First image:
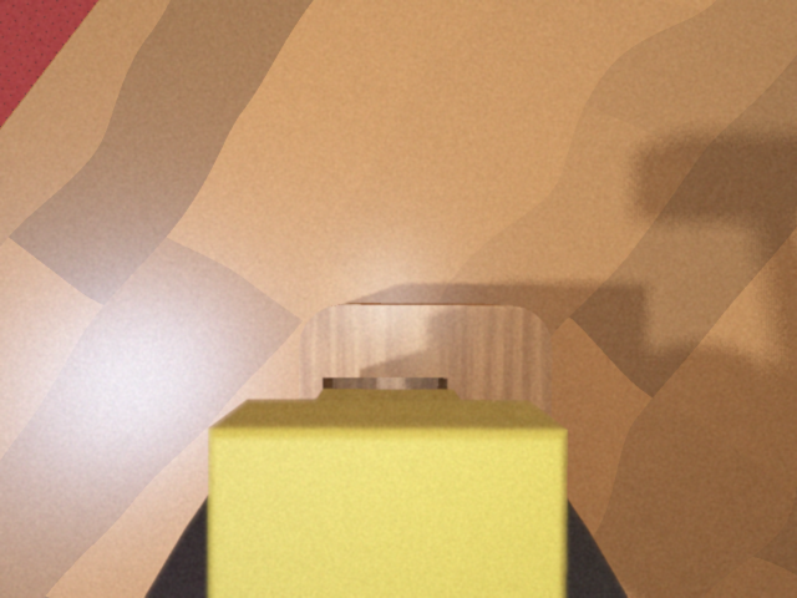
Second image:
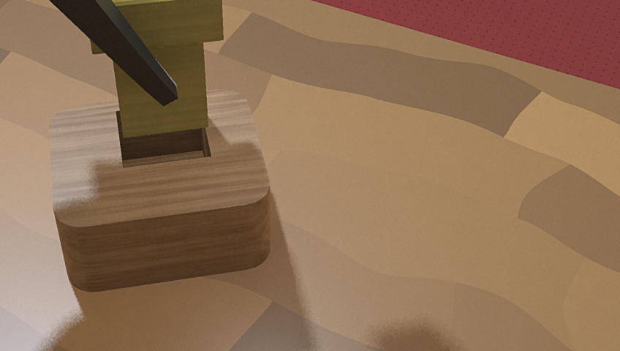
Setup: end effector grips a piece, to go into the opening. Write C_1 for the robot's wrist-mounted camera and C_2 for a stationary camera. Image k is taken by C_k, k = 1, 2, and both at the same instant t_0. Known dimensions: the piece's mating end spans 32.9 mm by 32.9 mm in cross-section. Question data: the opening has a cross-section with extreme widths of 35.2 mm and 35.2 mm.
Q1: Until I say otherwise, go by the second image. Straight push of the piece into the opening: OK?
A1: Yes. It's lined up and straight, so guide it straight in.
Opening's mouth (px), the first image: (385, 439)
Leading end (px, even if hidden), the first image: (388, 452)
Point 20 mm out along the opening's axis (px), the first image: (384, 462)
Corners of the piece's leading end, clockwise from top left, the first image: (328, 392), (448, 393), (447, 512), (327, 512)
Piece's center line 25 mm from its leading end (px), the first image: (387, 489)
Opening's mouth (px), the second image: (162, 133)
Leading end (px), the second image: (161, 107)
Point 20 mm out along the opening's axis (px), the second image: (158, 95)
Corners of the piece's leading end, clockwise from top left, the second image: (120, 88), (194, 80), (205, 127), (126, 137)
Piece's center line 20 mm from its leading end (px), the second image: (157, 68)
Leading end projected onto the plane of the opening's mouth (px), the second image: (164, 134)
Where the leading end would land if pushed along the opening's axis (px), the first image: (388, 437)

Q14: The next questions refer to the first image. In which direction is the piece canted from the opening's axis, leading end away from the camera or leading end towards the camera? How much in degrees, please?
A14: 0.1° towards
